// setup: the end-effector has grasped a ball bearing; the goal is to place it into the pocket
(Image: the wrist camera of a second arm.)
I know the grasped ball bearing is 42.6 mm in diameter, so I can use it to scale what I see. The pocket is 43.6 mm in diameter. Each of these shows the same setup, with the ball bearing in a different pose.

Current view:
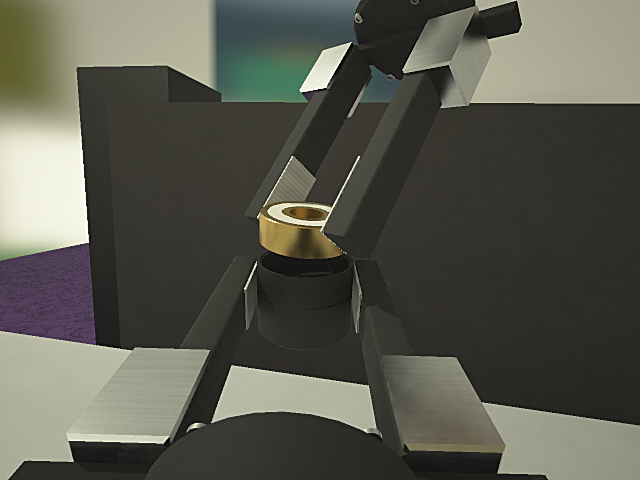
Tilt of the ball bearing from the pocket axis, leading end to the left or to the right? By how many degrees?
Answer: Left, 3°

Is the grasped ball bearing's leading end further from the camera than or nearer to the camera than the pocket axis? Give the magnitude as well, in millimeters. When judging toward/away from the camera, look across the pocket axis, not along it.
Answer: Nearer, 7 mm

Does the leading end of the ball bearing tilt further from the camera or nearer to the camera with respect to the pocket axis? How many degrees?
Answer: Further, 4°

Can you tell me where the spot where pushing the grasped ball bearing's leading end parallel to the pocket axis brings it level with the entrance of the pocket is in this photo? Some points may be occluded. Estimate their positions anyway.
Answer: (304, 264)

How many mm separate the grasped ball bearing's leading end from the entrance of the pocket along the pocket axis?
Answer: 12 mm

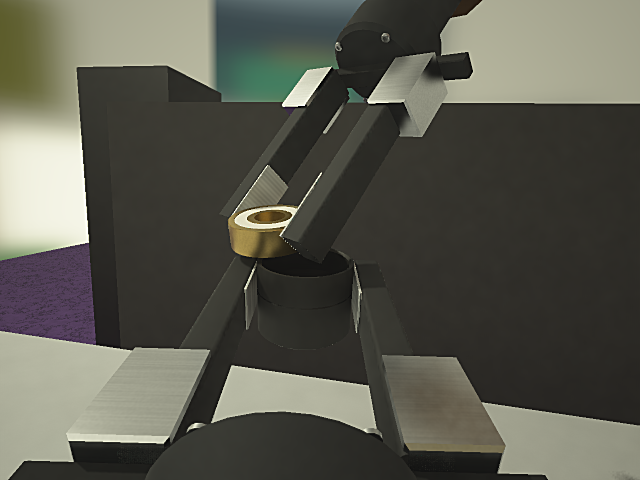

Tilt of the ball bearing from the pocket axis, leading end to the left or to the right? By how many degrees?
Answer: Right, 5°

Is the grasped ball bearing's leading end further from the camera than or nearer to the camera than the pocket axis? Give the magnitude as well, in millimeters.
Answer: Further, 14 mm

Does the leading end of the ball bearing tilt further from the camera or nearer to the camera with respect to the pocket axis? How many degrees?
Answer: Further, 5°

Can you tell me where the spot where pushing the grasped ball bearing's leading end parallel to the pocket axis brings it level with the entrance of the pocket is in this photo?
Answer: (272, 249)

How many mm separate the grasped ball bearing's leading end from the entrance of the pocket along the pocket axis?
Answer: 5 mm

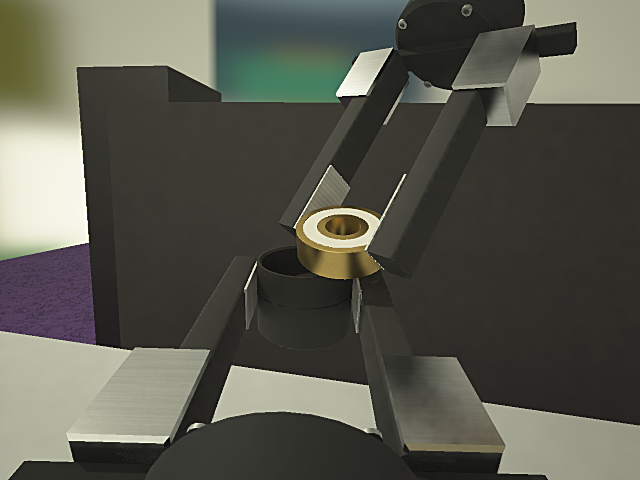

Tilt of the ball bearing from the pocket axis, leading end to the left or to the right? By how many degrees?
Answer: Right, 3°

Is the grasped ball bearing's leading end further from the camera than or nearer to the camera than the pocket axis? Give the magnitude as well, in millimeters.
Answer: Nearer, 8 mm

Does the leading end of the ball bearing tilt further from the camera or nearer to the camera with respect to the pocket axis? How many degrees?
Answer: Further, 15°

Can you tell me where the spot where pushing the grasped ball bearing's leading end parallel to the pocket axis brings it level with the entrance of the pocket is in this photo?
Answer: (341, 266)

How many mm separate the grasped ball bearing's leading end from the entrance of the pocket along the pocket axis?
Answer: 8 mm
